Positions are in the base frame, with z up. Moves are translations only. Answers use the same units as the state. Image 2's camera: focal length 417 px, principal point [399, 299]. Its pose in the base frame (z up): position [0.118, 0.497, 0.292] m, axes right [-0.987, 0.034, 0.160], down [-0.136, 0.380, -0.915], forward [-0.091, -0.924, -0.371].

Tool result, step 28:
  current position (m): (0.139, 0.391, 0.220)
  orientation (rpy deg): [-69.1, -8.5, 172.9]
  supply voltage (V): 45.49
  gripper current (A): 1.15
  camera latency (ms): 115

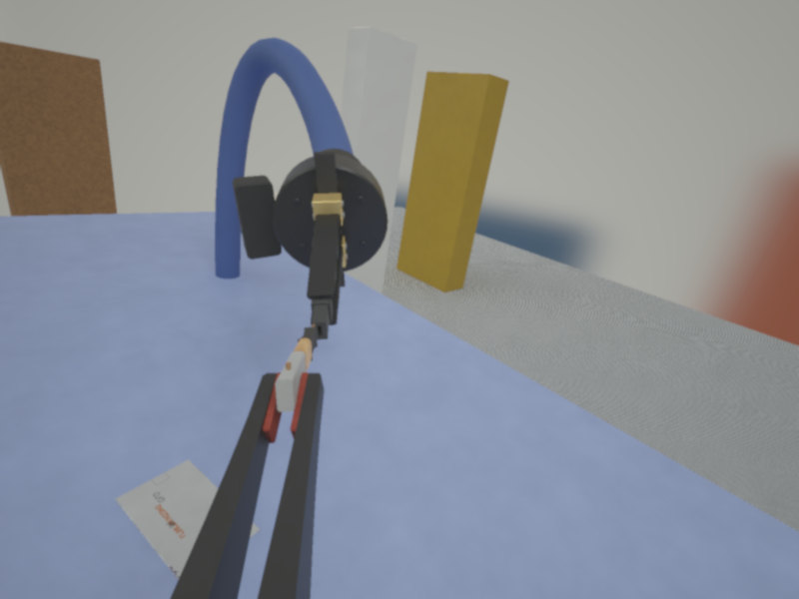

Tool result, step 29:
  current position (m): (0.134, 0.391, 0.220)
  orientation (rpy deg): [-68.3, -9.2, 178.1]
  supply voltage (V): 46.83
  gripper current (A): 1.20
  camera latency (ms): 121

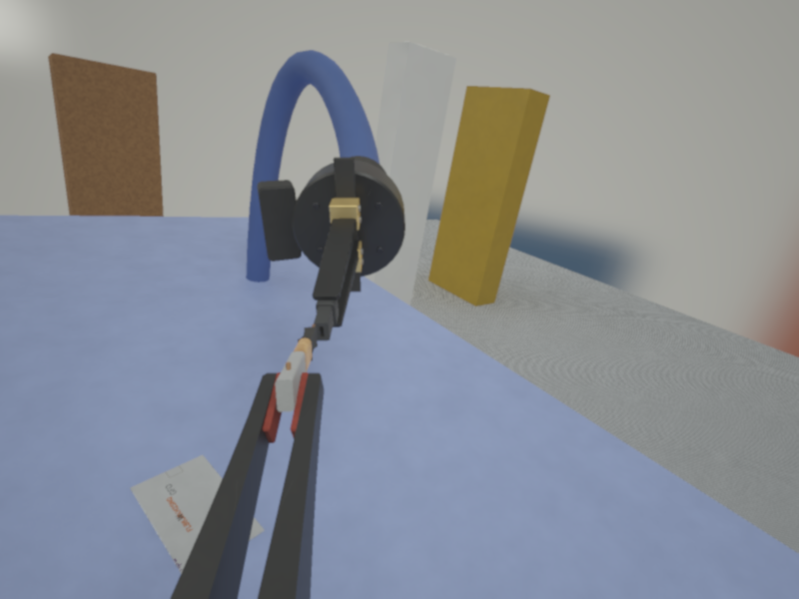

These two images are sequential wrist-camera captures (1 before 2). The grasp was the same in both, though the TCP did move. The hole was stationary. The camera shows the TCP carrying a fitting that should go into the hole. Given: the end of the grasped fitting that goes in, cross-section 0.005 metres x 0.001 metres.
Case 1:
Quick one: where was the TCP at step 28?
(0.139, 0.391, 0.220)

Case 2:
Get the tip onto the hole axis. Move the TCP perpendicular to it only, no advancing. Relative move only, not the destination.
(-0.002, -0.001, -0.008)

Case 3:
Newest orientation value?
[-68.3, -9.2, 178.1]

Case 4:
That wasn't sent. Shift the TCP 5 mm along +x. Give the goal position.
(0.139, 0.391, 0.220)
